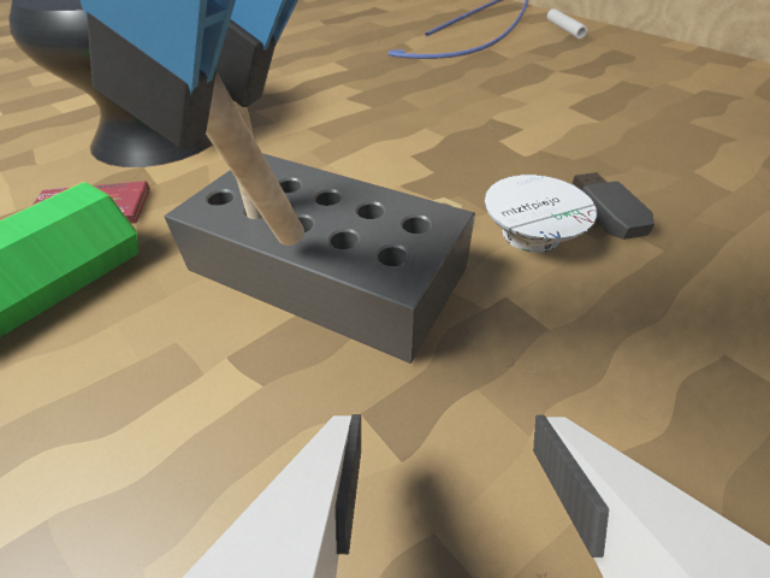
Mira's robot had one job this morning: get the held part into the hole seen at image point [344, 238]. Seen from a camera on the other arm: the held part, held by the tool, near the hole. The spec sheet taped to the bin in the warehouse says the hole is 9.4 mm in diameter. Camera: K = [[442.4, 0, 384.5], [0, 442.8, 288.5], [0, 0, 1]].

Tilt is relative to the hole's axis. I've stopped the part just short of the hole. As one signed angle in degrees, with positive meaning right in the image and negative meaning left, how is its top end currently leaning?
-11°

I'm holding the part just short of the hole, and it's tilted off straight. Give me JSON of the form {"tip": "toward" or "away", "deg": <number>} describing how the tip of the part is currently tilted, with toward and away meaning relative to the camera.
{"tip": "away", "deg": 17}

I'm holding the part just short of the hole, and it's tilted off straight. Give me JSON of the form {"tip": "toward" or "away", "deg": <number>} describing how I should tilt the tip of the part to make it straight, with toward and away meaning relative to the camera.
{"tip": "toward", "deg": 17}

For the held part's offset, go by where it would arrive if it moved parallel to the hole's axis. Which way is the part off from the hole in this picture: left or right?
left

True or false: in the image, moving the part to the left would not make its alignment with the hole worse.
False

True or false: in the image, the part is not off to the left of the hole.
False

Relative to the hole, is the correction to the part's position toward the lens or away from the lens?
Away from the lens
